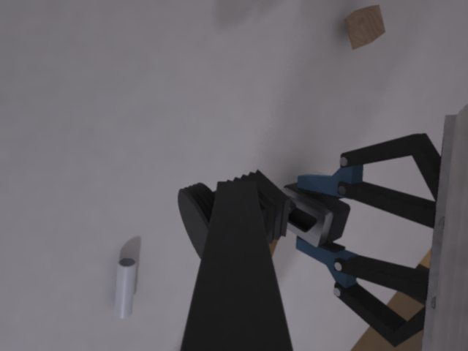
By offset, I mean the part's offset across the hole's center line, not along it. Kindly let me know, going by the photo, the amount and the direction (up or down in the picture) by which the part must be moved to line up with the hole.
Down, 12.7 mm
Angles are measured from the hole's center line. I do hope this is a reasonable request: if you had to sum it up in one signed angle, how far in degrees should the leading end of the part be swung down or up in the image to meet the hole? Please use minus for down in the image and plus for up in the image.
-4°
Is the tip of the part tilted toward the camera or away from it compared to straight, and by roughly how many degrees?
Toward the camera, 18°
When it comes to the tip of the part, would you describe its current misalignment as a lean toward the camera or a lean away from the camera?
Toward
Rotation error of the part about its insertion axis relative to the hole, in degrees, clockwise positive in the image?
+7
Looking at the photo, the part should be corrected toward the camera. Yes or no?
No
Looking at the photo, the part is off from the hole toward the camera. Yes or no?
Yes
